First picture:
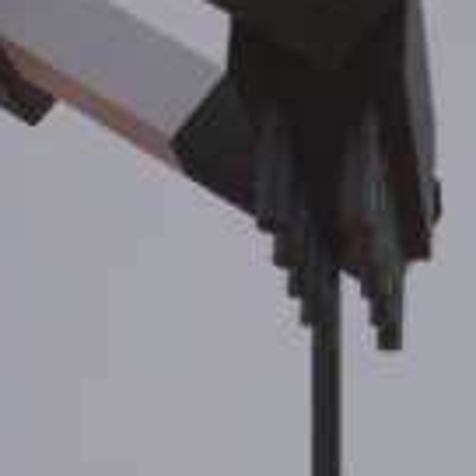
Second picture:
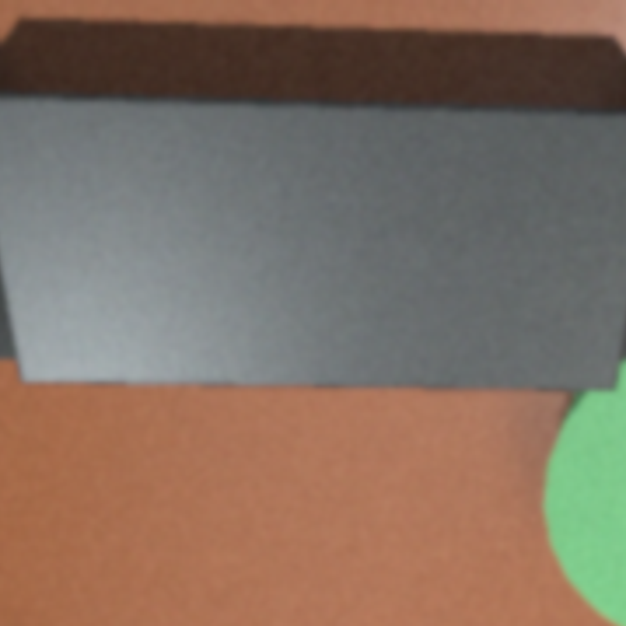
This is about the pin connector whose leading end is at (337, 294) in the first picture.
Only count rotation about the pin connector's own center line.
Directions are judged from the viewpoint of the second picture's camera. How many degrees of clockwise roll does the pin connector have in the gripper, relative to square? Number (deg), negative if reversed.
+1
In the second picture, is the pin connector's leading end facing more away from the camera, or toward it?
Away
